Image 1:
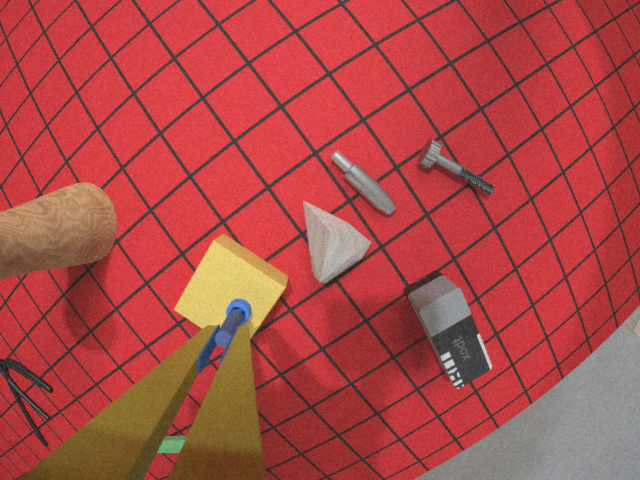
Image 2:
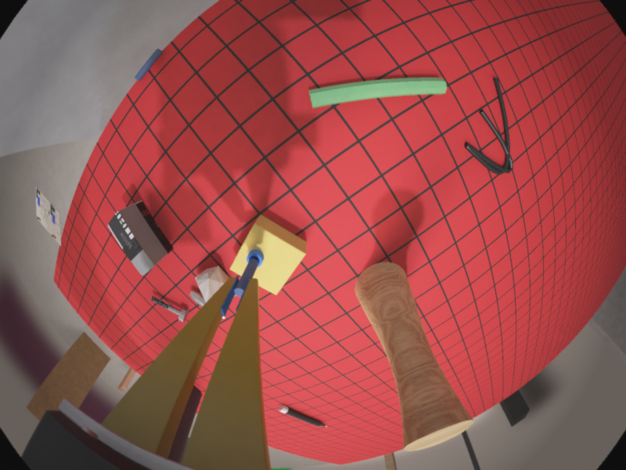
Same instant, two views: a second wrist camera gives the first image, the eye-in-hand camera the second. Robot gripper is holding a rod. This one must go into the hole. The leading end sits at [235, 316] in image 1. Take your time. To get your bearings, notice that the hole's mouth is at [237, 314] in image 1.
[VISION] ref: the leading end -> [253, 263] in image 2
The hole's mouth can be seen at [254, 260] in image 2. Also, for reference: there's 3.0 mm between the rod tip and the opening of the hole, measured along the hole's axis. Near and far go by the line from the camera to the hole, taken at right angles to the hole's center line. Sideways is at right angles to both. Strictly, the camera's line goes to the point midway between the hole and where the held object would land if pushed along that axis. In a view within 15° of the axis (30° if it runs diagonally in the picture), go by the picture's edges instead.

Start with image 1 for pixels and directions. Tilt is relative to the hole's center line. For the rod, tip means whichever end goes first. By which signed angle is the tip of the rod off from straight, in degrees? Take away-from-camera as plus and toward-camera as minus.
+6°
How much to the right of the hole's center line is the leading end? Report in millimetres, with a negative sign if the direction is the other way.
-0.3
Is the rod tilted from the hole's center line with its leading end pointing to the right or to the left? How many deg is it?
0°
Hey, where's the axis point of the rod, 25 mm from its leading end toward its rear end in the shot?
[225, 335]
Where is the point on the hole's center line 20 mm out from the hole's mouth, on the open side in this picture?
[227, 332]
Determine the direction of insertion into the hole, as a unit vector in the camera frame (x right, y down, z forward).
[-0.02, -0.18, 0.98]
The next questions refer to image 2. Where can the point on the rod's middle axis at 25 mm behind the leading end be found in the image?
[242, 287]
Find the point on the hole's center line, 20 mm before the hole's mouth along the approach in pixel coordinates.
[246, 276]
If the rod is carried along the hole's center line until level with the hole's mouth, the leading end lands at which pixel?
[254, 260]
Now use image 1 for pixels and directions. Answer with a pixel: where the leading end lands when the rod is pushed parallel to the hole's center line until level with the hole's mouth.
[236, 314]
